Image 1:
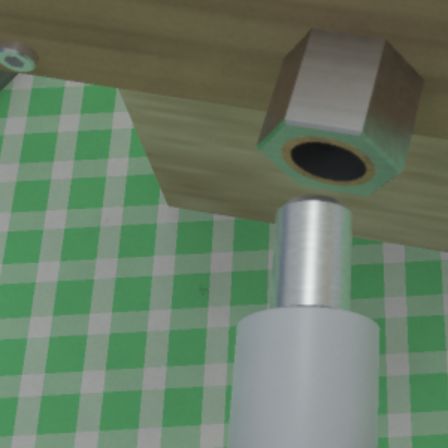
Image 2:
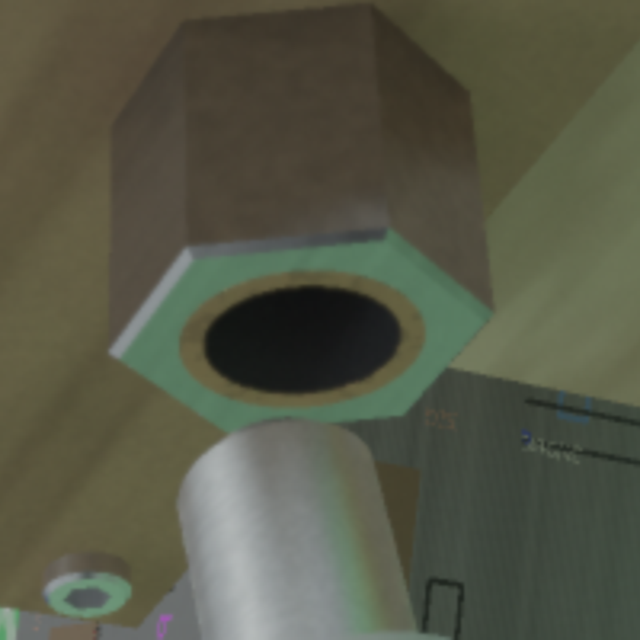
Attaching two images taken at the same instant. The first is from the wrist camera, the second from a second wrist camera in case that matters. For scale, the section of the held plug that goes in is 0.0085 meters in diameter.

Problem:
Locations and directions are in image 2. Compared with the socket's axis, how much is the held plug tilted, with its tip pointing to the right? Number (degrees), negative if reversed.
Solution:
-8

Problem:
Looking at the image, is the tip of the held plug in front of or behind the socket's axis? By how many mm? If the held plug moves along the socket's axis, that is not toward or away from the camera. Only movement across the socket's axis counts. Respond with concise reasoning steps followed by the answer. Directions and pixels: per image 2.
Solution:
Image 2: tip at (271, 463), socket at (302, 340)
Image 1: tip at (315, 205), socket at (328, 161)
Let g be the gap along the axis, d the offset away from image 2's camera, and s the offset to the right in image 2
s ≈ -1.6 mm
In image 2 it looks 5.0 mm out along the axis: 0.85 g + 0.53 d = 5.0
In image 1 it looks -0.2 mm across the axis (right is positive): -0.78 d + 0.62 s = -0.2
Solving: g = 6.5 mm, d = -1.0 mm
=> 1.0 mm in front

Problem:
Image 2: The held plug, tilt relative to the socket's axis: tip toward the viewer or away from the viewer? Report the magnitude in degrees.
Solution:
8 degrees away

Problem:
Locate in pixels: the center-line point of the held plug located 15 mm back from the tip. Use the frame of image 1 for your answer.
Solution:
(308, 338)

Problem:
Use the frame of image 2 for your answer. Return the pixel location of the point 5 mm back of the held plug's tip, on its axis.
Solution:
(292, 560)

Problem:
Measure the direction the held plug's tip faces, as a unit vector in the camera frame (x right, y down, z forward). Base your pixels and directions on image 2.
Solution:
[-0.24, -0.57, 0.79]

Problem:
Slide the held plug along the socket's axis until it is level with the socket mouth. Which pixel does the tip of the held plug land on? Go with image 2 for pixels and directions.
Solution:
(266, 330)

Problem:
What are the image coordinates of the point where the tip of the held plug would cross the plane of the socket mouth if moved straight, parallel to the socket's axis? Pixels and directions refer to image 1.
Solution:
(329, 153)
